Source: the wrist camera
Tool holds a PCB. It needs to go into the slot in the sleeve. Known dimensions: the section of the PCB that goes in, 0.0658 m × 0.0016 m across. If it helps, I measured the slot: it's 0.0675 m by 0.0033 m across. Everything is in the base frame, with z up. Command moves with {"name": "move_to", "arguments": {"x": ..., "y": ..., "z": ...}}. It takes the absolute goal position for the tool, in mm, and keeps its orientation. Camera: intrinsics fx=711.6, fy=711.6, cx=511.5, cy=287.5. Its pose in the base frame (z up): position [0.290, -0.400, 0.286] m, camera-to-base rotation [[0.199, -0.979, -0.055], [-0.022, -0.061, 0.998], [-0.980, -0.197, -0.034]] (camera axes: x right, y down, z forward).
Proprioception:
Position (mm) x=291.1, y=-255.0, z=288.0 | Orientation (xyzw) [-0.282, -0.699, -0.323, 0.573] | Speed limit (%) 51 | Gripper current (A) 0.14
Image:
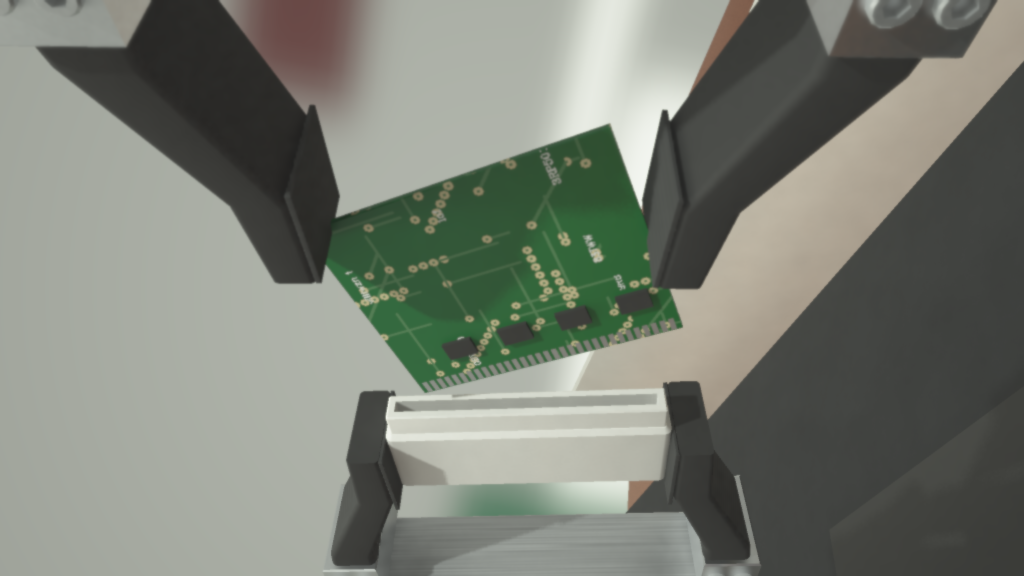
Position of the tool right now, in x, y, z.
x=291.1, y=-255.0, z=288.0

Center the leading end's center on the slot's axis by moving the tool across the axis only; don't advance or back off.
{"name": "move_to", "arguments": {"x": 289.1, "y": -255.0, "z": 294.0}}
